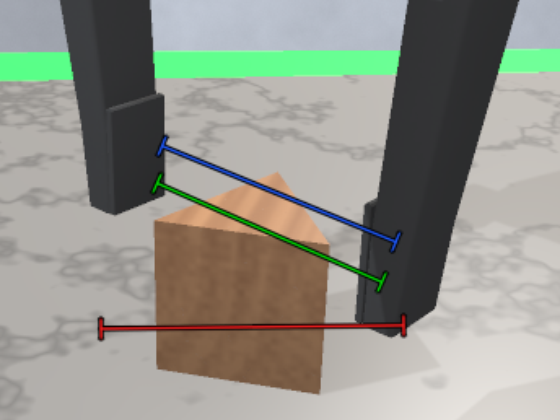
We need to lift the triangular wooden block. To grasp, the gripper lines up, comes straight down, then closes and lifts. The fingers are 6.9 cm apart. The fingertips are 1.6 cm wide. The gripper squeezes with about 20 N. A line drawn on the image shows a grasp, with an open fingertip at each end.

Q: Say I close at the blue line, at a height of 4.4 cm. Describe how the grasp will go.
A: The fingers miss it, and close on air.
